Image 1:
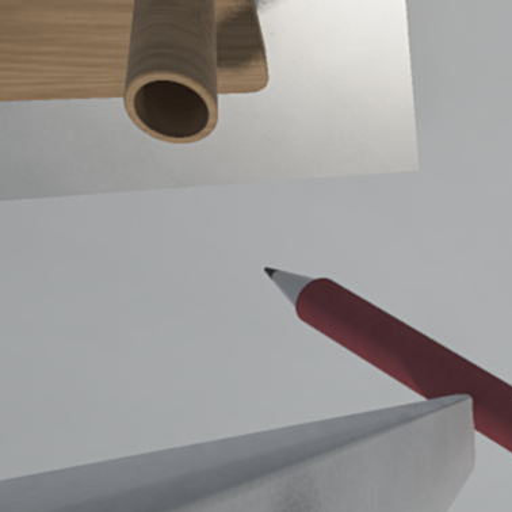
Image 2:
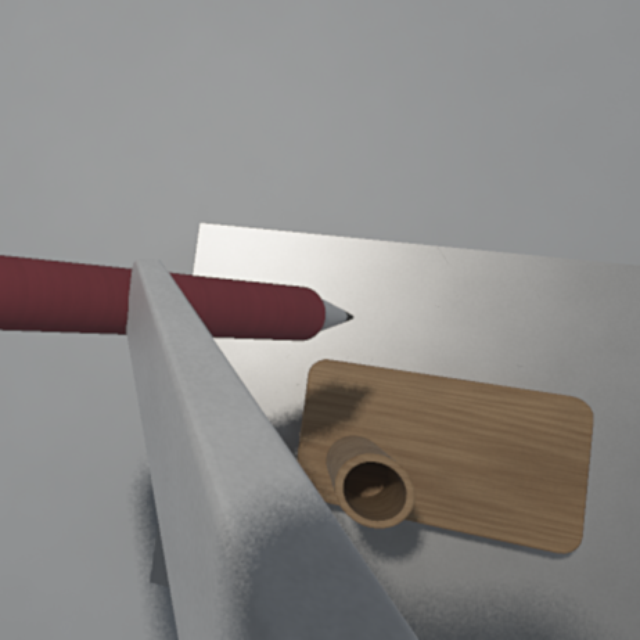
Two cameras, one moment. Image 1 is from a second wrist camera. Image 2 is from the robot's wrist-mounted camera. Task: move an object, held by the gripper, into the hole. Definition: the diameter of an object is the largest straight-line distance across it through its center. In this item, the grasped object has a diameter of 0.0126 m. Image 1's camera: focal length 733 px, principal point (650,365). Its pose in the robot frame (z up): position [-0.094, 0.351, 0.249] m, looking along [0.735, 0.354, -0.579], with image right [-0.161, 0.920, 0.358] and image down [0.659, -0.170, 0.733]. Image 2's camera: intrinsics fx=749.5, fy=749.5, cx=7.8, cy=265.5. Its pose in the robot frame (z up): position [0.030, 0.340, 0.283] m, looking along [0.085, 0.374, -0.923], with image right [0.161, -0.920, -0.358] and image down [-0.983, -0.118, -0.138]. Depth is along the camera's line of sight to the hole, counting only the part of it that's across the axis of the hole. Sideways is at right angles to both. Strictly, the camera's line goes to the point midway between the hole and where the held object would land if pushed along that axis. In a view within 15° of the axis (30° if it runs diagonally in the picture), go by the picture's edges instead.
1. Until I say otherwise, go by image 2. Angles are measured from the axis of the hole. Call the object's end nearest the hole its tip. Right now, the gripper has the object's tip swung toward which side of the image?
Right
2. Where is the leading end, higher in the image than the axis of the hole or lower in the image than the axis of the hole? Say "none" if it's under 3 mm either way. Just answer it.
higher
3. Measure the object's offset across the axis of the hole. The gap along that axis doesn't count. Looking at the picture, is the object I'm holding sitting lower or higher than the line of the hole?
higher
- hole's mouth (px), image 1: (172,109)
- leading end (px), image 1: (266,269)
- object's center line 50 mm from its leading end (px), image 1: (401,351)
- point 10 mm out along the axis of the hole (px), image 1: (171,134)
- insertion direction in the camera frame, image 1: [-0.36, -0.73, 0.58]
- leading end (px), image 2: (351,317)
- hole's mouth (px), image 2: (374,491)
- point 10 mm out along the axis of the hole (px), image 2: (378,497)
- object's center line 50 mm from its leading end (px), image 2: (212,307)
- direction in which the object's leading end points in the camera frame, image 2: [0.83, 0.08, 0.56]
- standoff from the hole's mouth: 9.1 mm
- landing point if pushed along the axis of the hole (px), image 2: (349,319)
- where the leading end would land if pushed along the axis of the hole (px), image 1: (264,246)
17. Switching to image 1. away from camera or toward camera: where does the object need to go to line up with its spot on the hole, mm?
toward camera, 37.8 mm
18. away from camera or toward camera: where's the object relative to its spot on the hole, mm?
away from camera, 37.8 mm
